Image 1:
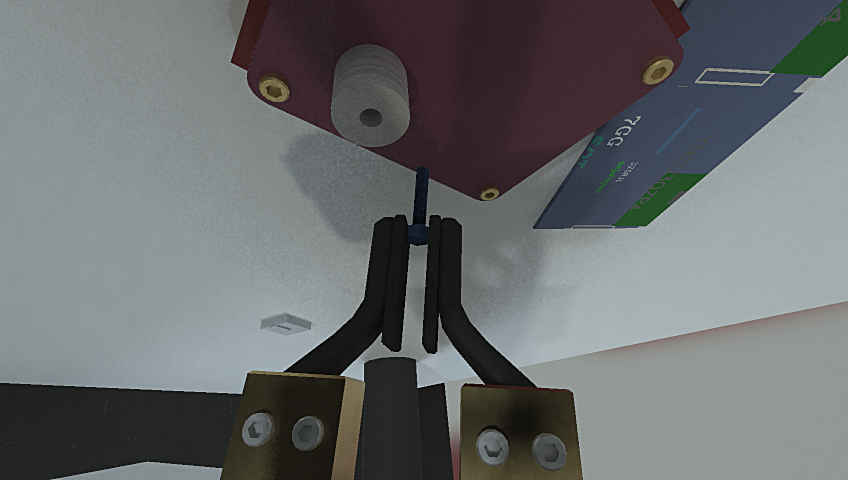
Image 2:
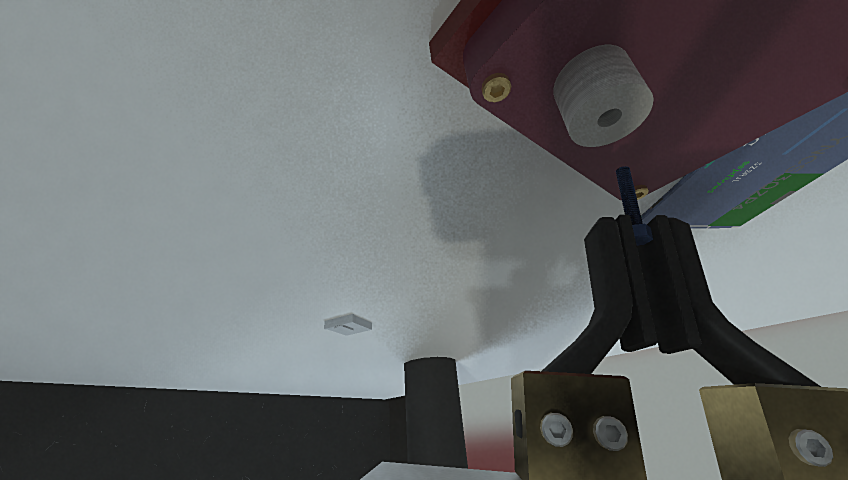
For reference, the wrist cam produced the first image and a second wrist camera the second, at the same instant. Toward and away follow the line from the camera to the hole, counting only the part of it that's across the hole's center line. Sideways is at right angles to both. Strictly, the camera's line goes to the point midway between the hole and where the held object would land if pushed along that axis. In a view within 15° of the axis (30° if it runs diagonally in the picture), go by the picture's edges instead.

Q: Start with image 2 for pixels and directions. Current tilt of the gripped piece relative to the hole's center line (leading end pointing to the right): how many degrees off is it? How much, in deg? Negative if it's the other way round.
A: 9

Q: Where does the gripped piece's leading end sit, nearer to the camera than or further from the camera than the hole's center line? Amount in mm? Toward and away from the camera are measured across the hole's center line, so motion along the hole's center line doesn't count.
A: Further, 18.0 mm
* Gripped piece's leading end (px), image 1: (423, 169)
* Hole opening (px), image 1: (371, 118)
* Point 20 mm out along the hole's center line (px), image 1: (370, 200)
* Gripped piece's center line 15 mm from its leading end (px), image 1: (418, 227)
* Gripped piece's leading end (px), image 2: (622, 169)
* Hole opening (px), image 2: (609, 118)
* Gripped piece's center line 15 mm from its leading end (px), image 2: (635, 227)
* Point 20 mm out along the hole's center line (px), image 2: (651, 200)
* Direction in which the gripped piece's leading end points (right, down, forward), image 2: [0.06, -0.90, 0.42]
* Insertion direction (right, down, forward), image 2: [-0.07, -0.86, 0.51]
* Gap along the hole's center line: 0.4 mm
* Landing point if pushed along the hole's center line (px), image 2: (622, 168)
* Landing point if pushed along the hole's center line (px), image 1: (422, 168)
